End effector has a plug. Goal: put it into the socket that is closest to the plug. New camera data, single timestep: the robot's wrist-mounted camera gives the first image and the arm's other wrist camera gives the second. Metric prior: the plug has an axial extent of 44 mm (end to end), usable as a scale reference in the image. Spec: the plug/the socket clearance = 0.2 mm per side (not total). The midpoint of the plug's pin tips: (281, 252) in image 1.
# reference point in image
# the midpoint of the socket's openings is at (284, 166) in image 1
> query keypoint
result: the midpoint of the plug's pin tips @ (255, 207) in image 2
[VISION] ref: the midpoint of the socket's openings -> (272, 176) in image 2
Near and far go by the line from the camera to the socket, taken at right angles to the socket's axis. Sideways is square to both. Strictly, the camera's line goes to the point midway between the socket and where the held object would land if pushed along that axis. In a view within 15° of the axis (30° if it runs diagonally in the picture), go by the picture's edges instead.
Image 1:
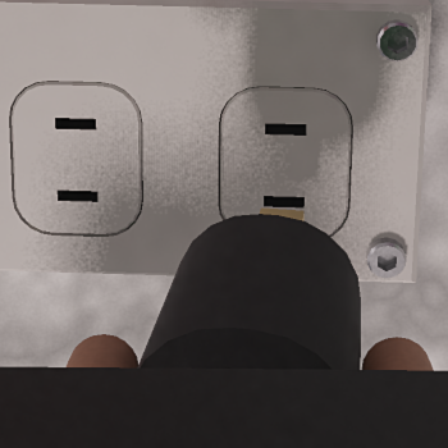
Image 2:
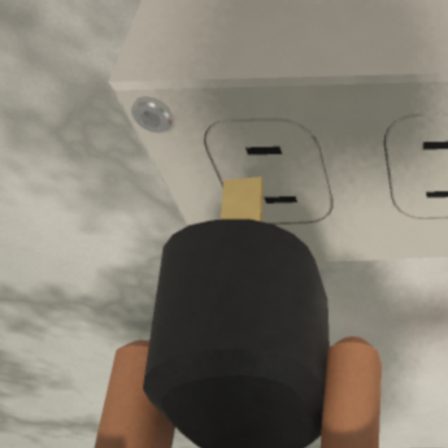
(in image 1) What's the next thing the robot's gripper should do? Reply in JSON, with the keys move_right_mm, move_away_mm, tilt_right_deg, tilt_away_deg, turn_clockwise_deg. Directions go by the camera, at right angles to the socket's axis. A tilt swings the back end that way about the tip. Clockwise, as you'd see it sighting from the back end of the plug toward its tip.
{"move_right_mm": 0.3, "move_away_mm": -6.5, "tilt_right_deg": 5, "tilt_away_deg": 0, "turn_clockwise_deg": 0}
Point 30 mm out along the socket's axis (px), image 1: (283, 267)
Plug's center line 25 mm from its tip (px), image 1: (260, 364)
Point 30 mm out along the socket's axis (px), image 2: (254, 292)
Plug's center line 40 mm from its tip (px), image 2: (246, 400)
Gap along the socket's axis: 15.5 mm
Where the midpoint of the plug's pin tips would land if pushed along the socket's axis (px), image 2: (265, 150)
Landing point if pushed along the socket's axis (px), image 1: (282, 202)

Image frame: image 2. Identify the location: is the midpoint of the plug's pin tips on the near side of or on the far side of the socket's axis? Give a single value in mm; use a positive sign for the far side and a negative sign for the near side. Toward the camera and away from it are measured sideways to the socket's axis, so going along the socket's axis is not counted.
-6.1

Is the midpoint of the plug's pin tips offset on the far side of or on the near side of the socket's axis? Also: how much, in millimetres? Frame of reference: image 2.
Near side, 6.1 mm
